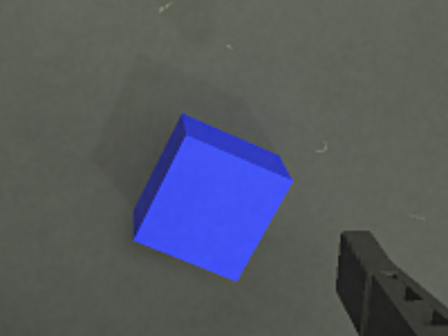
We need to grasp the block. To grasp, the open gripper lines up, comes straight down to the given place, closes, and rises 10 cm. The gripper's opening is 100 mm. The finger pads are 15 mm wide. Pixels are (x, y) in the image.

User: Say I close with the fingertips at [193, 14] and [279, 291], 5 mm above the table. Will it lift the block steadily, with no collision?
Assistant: No
